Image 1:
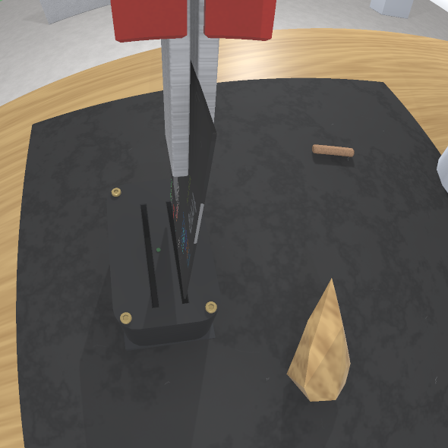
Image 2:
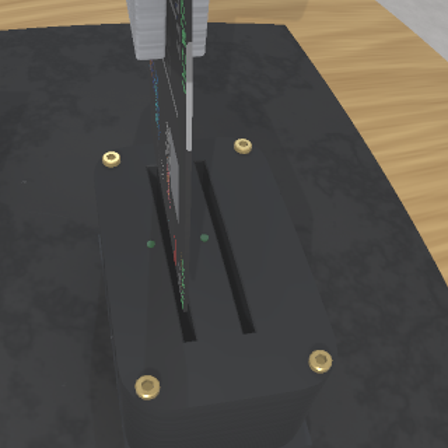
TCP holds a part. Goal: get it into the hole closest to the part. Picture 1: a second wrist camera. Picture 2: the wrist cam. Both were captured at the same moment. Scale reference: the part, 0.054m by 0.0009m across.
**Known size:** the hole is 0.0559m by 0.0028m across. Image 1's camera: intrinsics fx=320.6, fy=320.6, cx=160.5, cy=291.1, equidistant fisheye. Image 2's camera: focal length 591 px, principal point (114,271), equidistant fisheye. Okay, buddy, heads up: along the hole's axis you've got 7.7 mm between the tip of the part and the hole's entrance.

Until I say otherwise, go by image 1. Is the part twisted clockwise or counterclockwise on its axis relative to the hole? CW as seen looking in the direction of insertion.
clockwise
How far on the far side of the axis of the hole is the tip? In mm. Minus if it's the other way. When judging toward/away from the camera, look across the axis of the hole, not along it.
-2
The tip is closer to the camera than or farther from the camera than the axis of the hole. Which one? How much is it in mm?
closer, 2 mm
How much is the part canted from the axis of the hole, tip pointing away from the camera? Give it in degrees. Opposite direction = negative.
-1.2
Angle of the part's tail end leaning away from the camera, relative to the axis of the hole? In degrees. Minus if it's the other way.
1.2
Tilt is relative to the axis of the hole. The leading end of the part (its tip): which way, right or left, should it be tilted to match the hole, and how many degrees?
Right, 1.6°
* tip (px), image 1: (177,243)
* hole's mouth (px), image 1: (176,247)
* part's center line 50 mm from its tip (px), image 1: (184,164)
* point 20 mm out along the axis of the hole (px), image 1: (177,225)
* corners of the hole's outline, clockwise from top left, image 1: (166,201), (171,201), (188,302), (182,303)
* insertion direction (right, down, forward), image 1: [0.03, 0.36, 0.93]
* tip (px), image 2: (168,215)
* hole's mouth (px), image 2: (169,242)
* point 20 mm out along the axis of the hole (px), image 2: (170,183)
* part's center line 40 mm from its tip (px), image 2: (164,75)
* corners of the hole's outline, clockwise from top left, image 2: (147,166), (157,165), (196,339), (184,341)
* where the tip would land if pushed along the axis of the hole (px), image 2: (167,236)
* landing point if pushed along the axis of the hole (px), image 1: (177,251)
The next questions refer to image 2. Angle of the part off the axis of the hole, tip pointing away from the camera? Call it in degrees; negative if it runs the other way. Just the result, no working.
1.3
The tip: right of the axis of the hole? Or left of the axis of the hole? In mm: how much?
0 mm
